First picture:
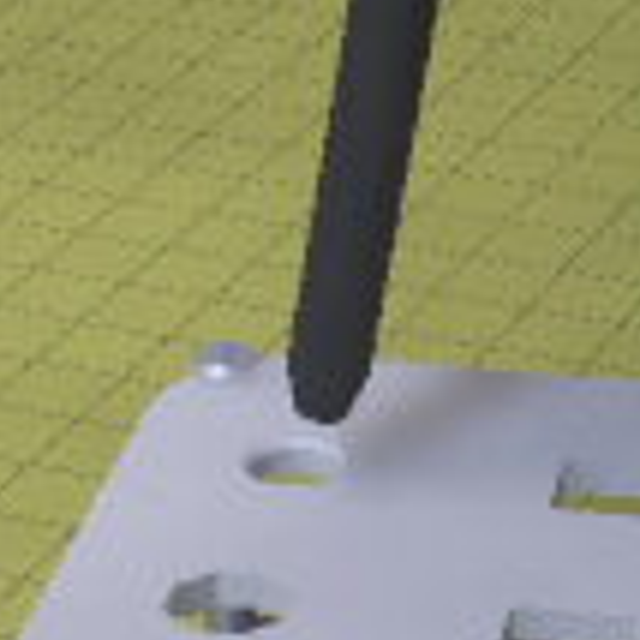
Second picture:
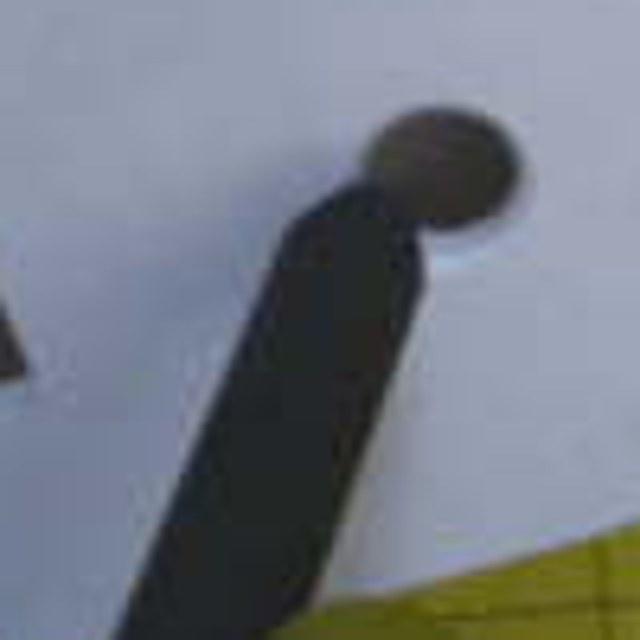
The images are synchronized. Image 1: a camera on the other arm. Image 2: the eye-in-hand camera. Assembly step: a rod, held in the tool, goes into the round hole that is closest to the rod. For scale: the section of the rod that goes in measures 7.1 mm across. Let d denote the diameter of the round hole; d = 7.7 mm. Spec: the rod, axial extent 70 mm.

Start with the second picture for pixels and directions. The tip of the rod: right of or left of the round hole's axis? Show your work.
Leading end at [368, 224], round hole at [440, 190]
Gap along the axis ≈ 6.1 mm
Pushed straight in, it lands at [370, 166]
Its miss has a component of 70.4 px left
Scale that way ≈ 20.83 px/mm
Offset = 70.4 / 20.83 = 3.4 mm
Answer: left
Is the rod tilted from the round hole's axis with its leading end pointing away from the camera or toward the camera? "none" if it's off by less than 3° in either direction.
none
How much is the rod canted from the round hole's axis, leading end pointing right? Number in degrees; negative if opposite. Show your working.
Leading end at [368, 224]
30 mm back along its center line: [233, 570]
If it were straight, that would be at [357, 557]
The difference has a component of 123.8 px left
At about 24.46 px/mm, that's 123.8 / 24.46 = 5.1 mm
Its back end leans asin(5.1 / 30) = 10° that way, so its leading end points right
Answer: +10
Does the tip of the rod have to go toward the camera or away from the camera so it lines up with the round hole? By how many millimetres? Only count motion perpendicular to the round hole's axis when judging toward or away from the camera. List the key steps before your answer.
The second picture: leading end at [368, 224], round hole at [440, 190]
The first picture: leading end at [320, 410], round hole at [294, 461]
Let g be the gap along the axis, d the offset away from the second picture's camera, and s the offset to the right in the second picture
s ≈ -3.4 mm
In the second picture it looks 1.6 mm out along the axis: 0.44 g + 0.9 d + 0.02 s = 1.6
In the first picture it looks 4.2 mm out along the axis: 0.89 g + 0.38 d + 0.24 s = 4.2
Solving: g = 6.1 mm, d = -1.1 mm
Answer: away, 1.1 mm
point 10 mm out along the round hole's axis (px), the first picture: [293, 354]
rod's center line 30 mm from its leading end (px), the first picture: [379, 83]
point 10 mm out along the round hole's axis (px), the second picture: [440, 286]
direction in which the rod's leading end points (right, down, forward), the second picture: [0.23, -0.55, 0.81]
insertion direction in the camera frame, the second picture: [0.06, -0.53, 0.85]
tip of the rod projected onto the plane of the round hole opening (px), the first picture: [321, 476]
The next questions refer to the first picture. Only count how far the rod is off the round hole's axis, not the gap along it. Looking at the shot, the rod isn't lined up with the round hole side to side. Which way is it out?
Right
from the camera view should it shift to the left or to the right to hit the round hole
to the left
